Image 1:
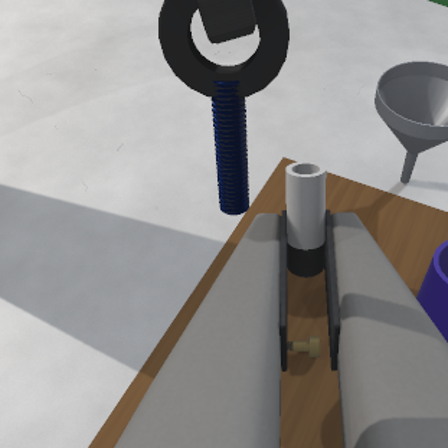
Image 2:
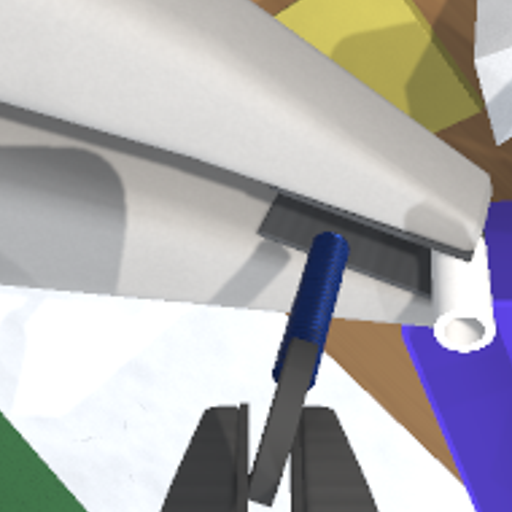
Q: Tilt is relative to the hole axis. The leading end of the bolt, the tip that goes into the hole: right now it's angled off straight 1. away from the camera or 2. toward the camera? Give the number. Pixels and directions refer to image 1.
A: 1

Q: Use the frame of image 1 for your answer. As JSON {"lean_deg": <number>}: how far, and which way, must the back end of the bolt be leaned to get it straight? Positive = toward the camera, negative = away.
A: {"lean_deg": -8}

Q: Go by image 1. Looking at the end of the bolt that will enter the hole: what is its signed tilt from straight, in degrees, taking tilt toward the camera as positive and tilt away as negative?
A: -8°

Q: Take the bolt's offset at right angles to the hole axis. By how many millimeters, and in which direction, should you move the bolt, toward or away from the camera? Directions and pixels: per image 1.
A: 21 mm away from the camera

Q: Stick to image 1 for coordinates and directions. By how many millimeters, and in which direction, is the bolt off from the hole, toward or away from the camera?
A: 21 mm toward the camera

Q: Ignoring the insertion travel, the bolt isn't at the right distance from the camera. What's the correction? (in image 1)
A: Move it farther from the camera.

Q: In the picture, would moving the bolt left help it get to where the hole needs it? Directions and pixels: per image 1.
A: No

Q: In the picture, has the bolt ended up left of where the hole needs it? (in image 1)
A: Yes
